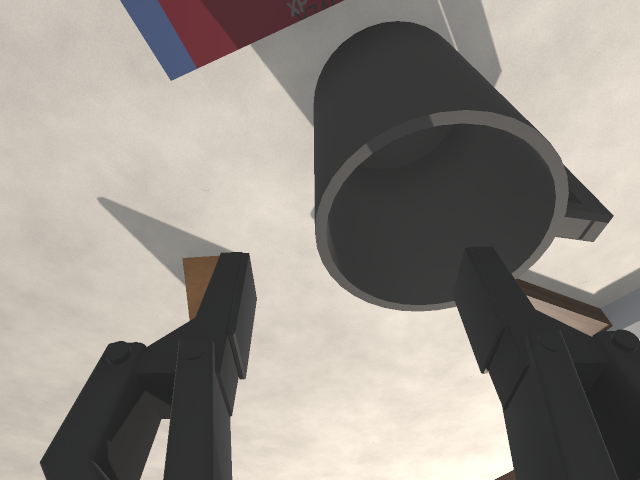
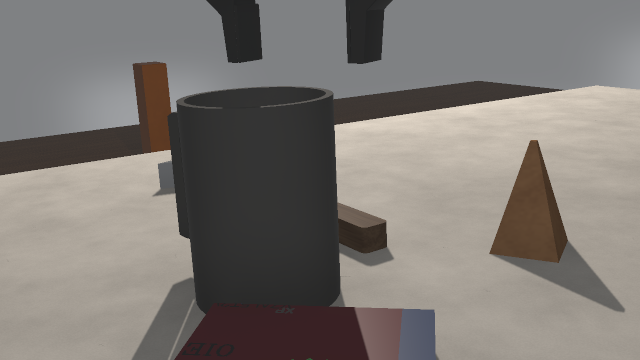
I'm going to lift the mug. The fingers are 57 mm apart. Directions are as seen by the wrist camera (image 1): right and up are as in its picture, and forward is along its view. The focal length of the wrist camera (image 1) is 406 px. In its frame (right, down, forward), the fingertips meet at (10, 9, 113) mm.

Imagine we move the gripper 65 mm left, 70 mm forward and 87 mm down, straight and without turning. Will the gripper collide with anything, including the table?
No.
